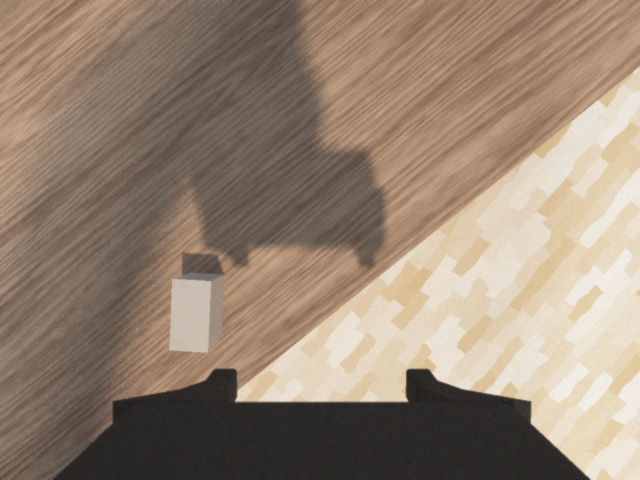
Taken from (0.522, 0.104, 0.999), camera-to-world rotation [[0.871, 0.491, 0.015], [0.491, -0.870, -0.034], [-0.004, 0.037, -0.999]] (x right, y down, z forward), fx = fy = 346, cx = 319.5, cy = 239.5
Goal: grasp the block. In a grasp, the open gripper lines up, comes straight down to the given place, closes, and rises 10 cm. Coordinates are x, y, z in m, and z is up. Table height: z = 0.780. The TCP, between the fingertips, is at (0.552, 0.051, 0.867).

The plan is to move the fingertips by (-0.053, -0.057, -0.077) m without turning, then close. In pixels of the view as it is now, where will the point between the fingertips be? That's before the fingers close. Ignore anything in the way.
(200, 363)

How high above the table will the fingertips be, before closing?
0.009 m

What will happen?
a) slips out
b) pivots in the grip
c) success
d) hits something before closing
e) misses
e

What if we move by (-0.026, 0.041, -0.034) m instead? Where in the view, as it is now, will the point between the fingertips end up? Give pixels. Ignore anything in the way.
(315, 253)

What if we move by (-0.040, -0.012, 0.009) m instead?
(207, 369)

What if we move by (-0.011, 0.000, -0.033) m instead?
(300, 342)

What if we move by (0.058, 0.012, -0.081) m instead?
(412, 353)
